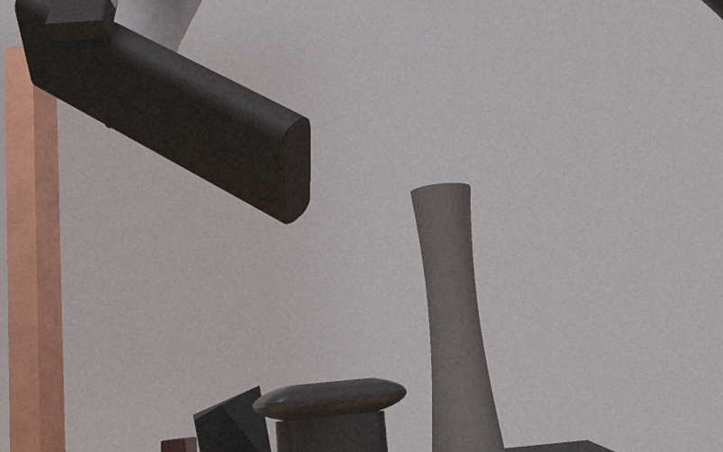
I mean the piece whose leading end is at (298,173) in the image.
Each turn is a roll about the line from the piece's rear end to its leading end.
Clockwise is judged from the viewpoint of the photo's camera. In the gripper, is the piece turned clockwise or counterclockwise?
Clockwise
